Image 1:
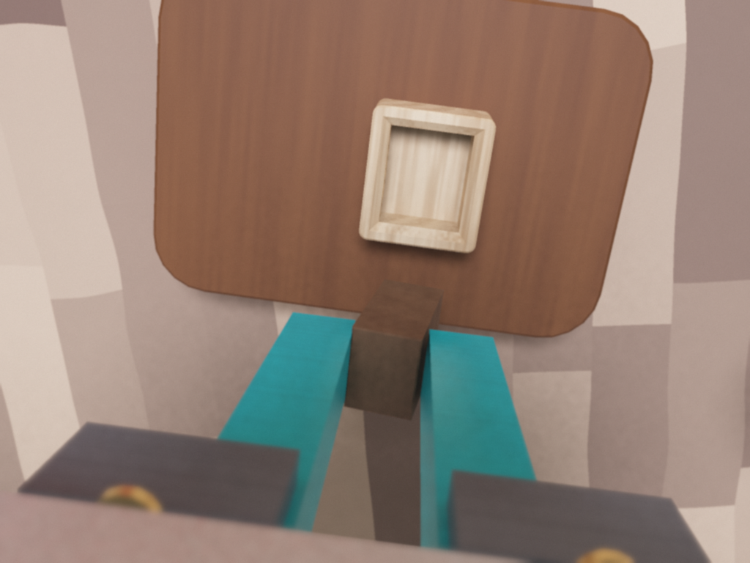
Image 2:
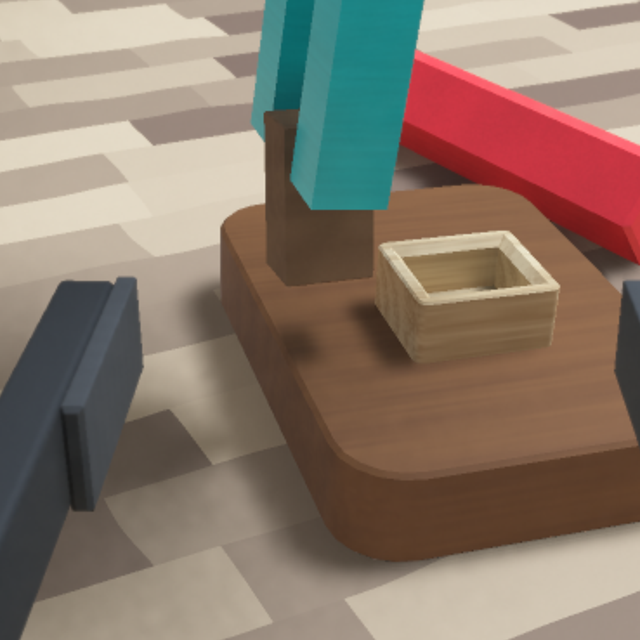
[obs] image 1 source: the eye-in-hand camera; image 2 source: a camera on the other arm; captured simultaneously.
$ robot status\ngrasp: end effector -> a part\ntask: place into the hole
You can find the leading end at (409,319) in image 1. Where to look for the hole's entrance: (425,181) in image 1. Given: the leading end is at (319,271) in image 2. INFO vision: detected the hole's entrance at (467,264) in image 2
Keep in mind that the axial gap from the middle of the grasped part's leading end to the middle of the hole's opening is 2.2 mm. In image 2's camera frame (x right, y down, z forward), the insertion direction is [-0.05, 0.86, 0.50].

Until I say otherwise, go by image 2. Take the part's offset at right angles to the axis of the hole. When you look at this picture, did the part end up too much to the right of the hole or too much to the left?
left
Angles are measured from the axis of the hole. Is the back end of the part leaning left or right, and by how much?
Left, 3°
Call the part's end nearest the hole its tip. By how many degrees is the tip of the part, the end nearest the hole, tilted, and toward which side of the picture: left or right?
3° to the right
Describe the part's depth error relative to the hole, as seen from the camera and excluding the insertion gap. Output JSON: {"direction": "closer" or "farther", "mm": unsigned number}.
{"direction": "closer", "mm": 10}
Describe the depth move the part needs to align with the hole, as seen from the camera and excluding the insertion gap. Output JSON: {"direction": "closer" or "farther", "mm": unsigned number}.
{"direction": "farther", "mm": 10}
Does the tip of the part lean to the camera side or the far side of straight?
It leans to the camera side, by 8°.
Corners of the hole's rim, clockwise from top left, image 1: (390,125), (475,137), (459,235), (378,224)
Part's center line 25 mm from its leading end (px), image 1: (382,372)
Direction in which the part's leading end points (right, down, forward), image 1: [0.22, -0.30, 0.93]
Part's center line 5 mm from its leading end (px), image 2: (319,242)
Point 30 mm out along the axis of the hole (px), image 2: (485,97)
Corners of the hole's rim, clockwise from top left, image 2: (401,249), (499,239), (536,279), (432,291)
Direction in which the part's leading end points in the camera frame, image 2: [0.00, 0.93, 0.37]
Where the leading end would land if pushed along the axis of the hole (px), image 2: (318,283)
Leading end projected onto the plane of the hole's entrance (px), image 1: (409,315)
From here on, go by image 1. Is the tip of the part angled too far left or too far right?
Too far right
